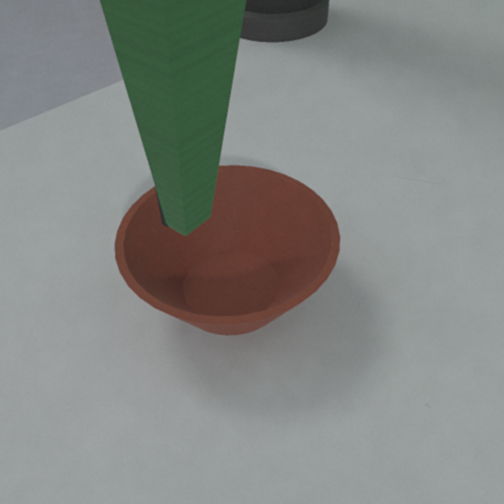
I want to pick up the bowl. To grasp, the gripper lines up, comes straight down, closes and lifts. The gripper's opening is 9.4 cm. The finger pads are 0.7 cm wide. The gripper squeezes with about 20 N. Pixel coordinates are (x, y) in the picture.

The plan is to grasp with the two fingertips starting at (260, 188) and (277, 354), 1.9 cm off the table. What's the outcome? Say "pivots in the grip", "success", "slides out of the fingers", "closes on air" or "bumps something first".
success
